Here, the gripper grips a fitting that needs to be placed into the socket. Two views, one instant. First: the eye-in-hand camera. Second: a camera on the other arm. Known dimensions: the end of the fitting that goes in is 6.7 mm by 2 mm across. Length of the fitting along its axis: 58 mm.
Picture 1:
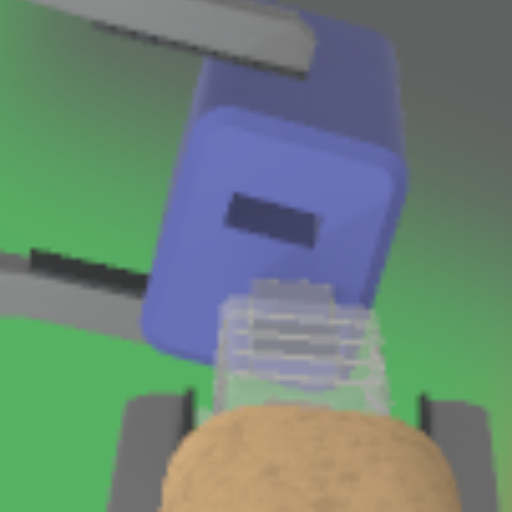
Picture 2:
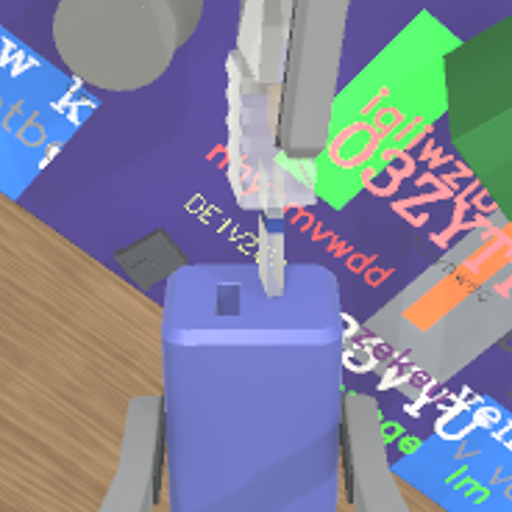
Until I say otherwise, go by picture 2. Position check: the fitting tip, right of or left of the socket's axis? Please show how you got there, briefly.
Tip at (270,284), socket at (228,298)
Gap along the axis ≈ 0.3 mm
Pushed straight in, it lands at (270,286)
Its miss has a component of 42.4 px right
Scale that way ≈ 7.79 px/mm
Offset = 42.4 / 7.79 = 5.4 mm
=> Right

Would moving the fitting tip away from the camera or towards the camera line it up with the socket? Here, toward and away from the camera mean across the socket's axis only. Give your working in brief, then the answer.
Picture 2: tip at (270,284), socket at (228,298)
Picture 1: tip at (290,291), socket at (274,221)
Let g be the gap along the axis, d the offset away from picture 2's camera, and s the offset to the right in picture 2
s ≈ 5.4 mm
In picture 2 it looks 1.7 mm out along the axis: 0.85 g + 0.53 d - 0.01 s = 1.7
In picture 1 it looks 1.8 mm across the axis (right is positive): 0.98 d - 0.19 s = 1.8
Solving: g = 0.3 mm, d = 2.9 mm
=> Towards

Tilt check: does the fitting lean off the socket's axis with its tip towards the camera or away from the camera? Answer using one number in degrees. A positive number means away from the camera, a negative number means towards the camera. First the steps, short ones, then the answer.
If it were straight, the fitting would be seen about 59° from end-on
It's seen about 62° from end-on
Its rear end leans 62 - 59 = 3° away from the camera, so its tip points towards the camera
=> -3

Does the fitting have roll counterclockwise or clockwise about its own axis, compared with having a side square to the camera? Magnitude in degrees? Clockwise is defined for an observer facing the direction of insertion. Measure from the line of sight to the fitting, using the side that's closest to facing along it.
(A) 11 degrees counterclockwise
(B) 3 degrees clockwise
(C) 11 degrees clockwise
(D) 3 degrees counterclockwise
A

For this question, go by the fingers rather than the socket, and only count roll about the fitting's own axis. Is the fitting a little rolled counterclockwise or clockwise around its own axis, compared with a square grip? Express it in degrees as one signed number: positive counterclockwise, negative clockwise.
-5

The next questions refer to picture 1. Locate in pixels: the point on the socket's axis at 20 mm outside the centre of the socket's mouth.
(267,312)

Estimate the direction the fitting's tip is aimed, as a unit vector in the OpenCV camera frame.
[-0.05, -0.27, 0.96]

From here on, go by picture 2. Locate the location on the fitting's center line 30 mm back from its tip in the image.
(271,64)

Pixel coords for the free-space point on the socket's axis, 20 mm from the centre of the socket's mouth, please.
(225,157)

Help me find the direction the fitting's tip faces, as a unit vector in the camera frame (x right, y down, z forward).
[0.00, 0.91, 0.42]

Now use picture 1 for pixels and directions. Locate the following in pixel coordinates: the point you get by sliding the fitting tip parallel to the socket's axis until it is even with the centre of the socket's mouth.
(290,290)
